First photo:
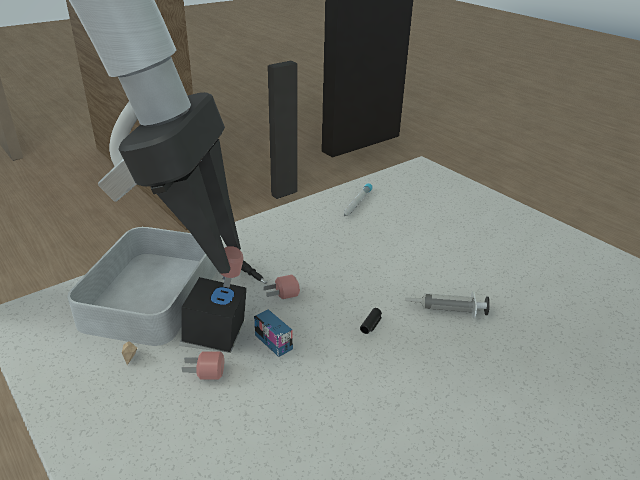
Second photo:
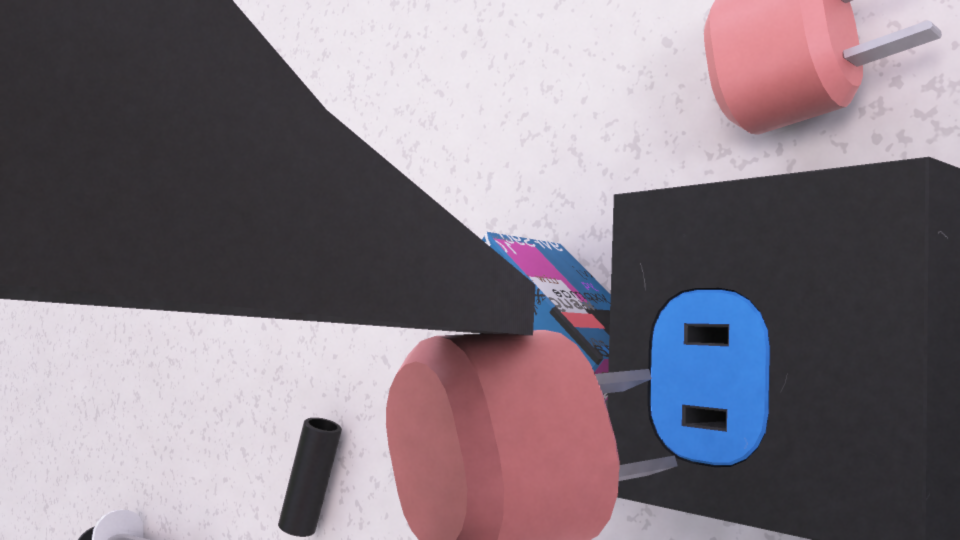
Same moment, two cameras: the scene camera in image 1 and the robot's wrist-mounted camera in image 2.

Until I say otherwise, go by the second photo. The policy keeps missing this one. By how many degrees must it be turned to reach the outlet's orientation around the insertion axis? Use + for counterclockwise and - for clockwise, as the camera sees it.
-21°
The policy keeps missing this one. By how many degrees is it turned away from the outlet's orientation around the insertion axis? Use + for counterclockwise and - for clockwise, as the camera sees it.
21°
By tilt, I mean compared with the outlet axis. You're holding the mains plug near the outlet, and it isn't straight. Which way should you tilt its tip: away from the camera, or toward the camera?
away
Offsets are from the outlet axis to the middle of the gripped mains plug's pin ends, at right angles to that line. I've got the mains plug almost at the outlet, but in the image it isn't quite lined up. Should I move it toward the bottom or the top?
top
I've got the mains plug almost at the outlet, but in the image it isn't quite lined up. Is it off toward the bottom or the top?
bottom
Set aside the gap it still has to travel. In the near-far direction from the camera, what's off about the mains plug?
It's too far from the camera.
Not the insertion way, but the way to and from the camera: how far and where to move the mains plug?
1.8 mm closer to the camera
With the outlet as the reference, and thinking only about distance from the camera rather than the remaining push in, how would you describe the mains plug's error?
Further from the camera than the target
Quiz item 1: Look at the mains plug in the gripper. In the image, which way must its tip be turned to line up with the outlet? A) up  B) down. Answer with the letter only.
B
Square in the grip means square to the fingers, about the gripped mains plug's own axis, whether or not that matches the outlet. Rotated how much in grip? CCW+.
+21°
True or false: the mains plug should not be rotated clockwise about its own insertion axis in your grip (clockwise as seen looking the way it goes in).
False
